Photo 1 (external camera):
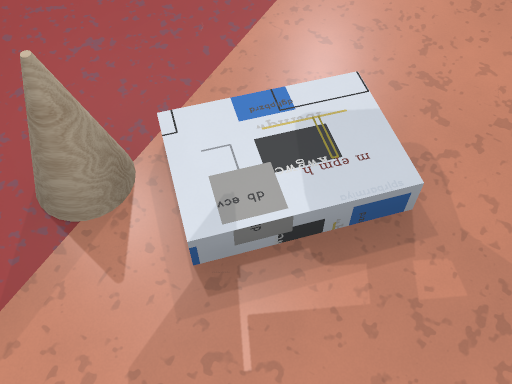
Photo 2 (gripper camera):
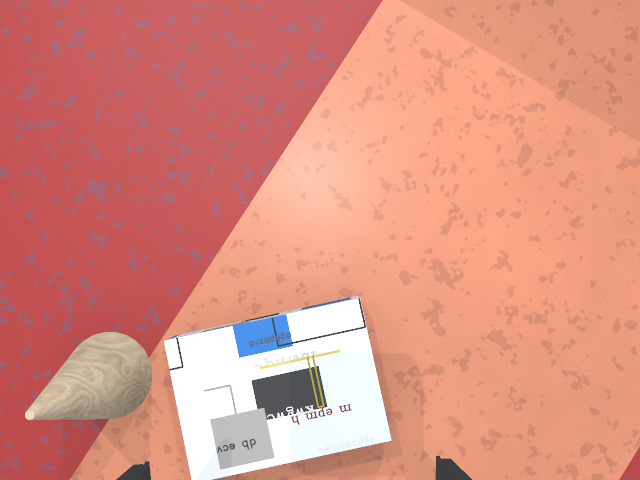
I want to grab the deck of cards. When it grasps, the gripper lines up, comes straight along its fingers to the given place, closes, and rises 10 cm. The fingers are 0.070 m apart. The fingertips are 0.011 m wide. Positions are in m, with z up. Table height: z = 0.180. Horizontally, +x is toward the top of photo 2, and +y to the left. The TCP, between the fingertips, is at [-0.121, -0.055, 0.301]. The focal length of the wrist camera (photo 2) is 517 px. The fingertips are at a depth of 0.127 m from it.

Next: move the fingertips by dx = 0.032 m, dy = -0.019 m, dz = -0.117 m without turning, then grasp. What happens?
A finger hits the deck of cards on the way in.

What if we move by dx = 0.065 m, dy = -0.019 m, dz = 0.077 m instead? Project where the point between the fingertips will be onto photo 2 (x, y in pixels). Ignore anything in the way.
[424, 143]

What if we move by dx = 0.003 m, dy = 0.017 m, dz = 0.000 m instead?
[224, 466]

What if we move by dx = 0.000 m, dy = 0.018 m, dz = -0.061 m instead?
[255, 409]

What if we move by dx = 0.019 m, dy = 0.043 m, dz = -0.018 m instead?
[146, 384]

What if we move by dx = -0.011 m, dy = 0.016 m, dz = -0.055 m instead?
[258, 446]

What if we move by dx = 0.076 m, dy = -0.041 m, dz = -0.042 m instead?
[425, 195]
